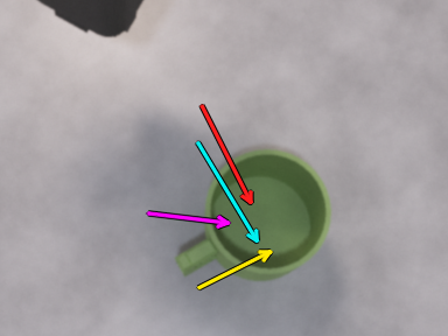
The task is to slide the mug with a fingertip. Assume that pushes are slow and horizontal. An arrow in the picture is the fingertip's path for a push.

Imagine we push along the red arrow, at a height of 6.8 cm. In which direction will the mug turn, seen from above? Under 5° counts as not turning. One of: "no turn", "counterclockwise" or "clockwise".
no turn
